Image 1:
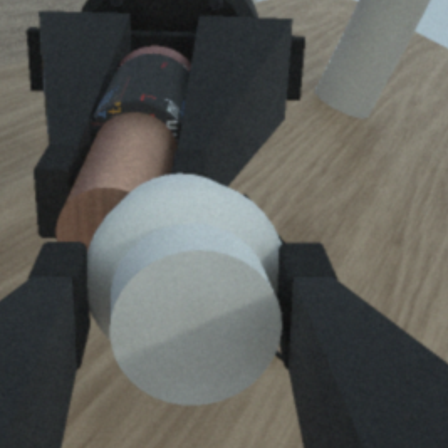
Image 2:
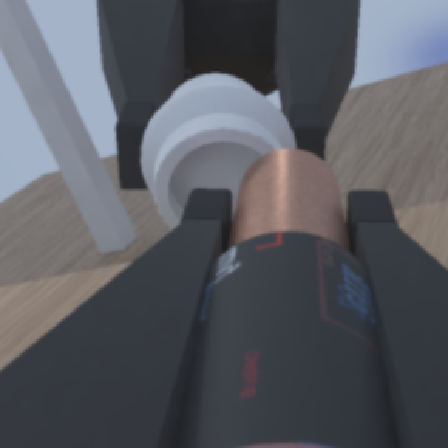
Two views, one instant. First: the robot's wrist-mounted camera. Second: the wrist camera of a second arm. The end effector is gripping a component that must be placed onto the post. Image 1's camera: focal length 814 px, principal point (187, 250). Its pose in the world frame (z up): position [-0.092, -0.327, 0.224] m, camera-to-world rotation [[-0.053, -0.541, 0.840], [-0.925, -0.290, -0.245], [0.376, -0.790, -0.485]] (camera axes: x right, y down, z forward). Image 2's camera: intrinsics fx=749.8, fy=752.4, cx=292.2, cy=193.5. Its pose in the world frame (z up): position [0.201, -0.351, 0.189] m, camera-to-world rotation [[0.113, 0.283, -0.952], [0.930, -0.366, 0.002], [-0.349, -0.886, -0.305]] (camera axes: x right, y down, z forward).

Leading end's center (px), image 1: (179, 245)
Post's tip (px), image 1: (109, 237)
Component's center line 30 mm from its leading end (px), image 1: (192, 309)
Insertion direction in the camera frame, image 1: [0.06, -0.46, 0.88]
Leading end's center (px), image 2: (223, 191)
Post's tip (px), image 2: (289, 197)
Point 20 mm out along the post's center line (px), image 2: (289, 166)
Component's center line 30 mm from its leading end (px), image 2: (217, 135)
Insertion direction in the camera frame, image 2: [0.00, 0.37, -0.93]
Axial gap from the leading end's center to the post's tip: 2.7 mm
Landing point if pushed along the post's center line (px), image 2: (222, 196)
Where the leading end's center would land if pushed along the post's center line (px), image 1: (180, 239)
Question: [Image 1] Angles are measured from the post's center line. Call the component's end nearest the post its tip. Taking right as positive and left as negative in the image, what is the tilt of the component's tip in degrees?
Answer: -6.2°
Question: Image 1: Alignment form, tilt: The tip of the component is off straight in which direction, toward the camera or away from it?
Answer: The tip is off straight by 8.3° away from the camera.
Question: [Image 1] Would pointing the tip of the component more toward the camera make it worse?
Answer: No
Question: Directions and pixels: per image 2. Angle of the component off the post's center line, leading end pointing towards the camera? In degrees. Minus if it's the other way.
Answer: -5.8
